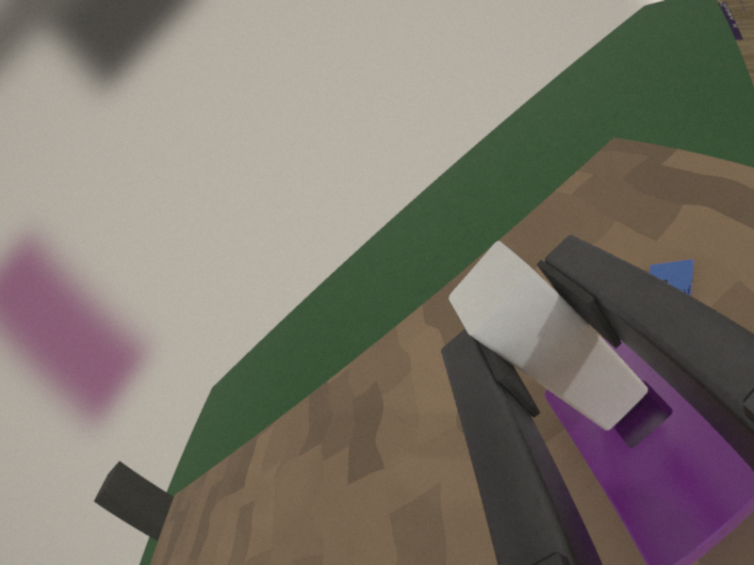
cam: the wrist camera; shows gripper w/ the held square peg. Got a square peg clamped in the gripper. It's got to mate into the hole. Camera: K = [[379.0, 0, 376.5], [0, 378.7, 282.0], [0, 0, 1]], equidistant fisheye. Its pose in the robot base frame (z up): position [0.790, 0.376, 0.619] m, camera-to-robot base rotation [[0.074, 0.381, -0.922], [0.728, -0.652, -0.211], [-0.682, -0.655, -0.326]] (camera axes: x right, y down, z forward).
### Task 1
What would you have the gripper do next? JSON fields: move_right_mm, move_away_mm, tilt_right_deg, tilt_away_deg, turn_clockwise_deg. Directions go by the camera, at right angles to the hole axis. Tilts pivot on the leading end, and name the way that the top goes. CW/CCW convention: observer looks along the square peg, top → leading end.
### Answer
{"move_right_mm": 5.4, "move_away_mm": -5.3, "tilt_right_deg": 9, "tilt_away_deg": 3, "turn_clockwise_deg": -1}

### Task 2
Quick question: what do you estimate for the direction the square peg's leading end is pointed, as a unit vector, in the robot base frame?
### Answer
[-0.03, 0.16, -0.99]

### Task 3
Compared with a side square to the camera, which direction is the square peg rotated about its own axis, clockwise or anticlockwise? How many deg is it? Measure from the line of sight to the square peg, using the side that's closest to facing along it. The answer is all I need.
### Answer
6 deg clockwise

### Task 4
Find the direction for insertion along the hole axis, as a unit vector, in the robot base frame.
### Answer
[0.00, 0.00, -1.00]

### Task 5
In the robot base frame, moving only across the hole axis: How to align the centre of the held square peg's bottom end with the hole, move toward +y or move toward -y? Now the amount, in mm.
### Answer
4 mm +y

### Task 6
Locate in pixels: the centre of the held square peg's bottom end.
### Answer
(613, 393)

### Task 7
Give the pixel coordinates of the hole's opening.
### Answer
(638, 413)

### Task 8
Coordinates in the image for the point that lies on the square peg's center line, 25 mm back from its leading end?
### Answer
(587, 370)

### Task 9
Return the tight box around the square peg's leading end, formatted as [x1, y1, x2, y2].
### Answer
[579, 356, 649, 432]

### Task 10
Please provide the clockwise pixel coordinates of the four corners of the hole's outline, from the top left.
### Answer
(603, 414), (643, 378), (674, 411), (630, 450)

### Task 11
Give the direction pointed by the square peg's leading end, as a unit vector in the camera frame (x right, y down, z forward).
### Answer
[0.79, 0.53, 0.32]

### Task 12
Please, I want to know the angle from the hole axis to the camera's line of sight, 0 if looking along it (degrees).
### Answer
30

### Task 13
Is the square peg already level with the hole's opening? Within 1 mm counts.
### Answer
No

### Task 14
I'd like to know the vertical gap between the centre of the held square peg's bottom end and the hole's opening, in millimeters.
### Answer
17

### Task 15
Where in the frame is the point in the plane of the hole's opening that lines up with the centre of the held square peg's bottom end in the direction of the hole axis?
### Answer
(623, 411)
